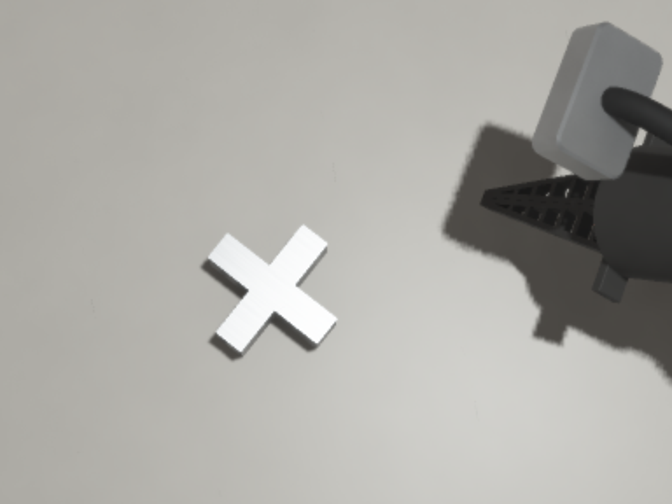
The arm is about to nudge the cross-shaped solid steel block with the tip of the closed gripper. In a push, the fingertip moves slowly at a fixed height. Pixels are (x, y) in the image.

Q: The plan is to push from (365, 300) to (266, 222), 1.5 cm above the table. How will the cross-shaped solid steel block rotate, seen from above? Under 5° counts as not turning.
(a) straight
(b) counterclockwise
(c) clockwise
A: b
